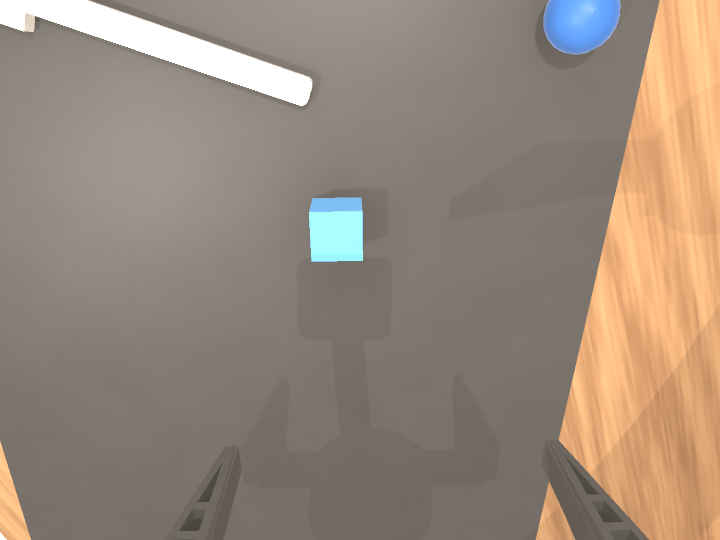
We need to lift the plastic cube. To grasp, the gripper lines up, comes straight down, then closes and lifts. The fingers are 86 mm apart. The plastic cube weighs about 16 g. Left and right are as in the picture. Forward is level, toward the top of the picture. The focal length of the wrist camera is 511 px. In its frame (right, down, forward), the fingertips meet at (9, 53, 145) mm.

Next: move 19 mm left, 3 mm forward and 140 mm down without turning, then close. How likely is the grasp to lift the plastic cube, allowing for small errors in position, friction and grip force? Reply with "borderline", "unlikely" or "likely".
borderline

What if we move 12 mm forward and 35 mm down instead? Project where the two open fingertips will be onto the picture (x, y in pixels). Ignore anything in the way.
(258, 354) and (511, 349)

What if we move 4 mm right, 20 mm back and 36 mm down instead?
(277, 427) and (513, 423)

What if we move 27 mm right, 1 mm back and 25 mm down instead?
(337, 402) and (597, 397)

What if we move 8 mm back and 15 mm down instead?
(252, 442) and (522, 437)

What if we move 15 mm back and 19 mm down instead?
(255, 451) and (517, 446)

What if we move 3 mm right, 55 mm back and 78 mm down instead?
(291, 425) and (475, 422)
